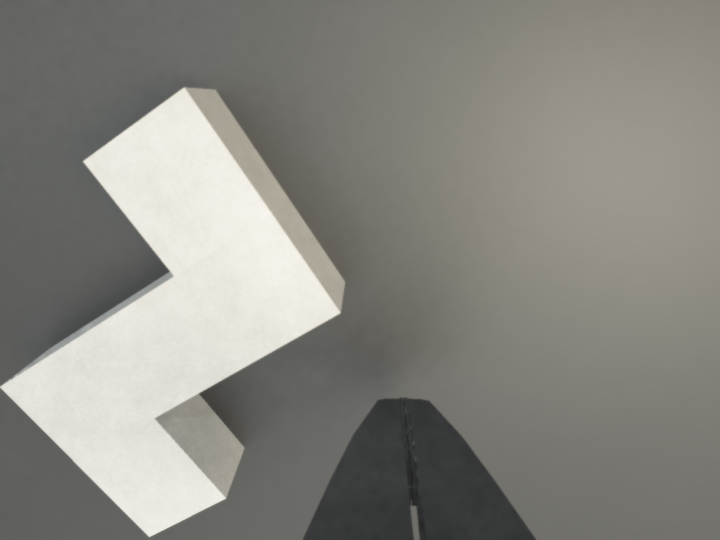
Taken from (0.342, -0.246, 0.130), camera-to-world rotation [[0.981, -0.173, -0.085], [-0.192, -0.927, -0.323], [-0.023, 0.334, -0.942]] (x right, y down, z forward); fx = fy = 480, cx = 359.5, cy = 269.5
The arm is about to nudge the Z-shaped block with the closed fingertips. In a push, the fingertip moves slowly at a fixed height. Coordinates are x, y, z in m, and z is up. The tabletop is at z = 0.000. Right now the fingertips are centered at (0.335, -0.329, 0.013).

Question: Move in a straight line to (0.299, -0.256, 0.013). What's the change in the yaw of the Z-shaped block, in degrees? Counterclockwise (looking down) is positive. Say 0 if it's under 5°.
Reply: 44
